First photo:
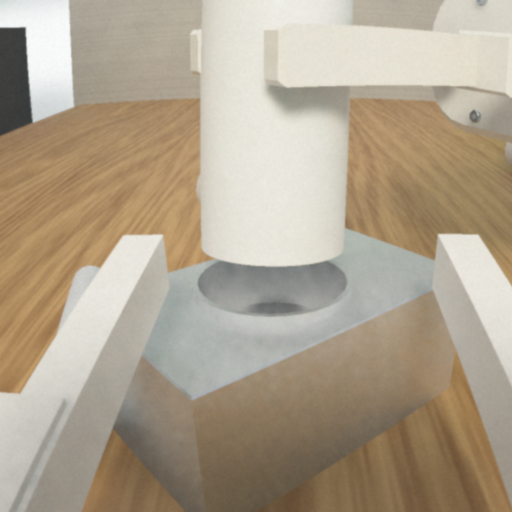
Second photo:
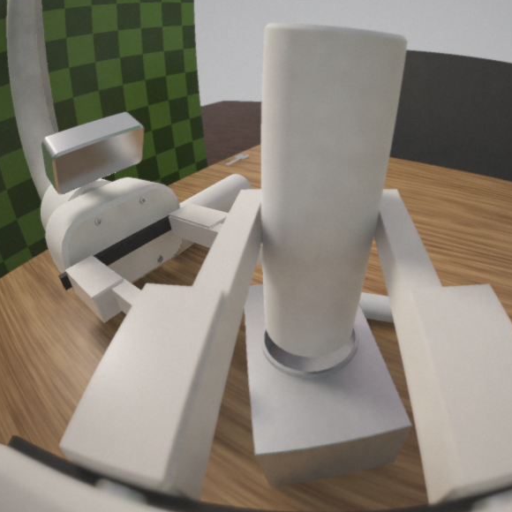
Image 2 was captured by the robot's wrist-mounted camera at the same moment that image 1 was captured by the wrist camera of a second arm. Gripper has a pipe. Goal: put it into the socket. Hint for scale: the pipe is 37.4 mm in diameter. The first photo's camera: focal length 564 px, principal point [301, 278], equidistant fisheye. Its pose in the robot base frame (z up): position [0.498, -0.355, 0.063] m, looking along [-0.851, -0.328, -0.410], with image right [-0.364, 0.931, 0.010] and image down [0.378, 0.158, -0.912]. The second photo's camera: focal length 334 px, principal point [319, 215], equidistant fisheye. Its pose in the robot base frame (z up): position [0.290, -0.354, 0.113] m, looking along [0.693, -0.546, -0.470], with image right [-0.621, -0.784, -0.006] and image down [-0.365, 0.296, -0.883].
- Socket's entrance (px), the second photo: [309, 335]
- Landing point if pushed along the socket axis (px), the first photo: [272, 278]
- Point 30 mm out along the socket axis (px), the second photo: [307, 283]
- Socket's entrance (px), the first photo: [272, 278]
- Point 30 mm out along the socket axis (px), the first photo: [271, 169]
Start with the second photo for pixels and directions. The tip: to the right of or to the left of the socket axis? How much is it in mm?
0.1 mm right
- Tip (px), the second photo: [309, 320]
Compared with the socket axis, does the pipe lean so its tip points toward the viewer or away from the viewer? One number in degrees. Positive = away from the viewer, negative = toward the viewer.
+4
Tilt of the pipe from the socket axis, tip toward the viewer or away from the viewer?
Away
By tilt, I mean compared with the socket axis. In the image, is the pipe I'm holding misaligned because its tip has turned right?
No
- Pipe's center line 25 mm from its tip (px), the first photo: [274, 150]
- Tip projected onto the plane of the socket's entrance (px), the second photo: [309, 335]
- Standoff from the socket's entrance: 9.5 mm
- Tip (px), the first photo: [272, 245]
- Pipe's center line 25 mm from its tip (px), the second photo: [313, 278]
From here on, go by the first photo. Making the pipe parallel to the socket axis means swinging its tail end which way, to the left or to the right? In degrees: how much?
1 deg left
